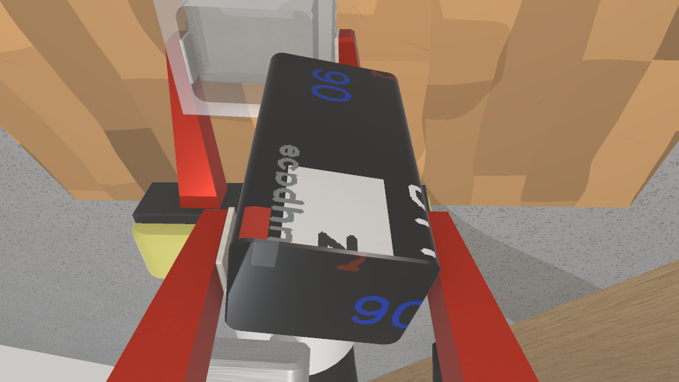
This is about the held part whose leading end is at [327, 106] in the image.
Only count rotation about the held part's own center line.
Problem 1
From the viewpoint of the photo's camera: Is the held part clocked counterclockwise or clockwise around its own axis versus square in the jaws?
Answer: Clockwise
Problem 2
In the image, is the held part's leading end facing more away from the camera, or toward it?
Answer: Away
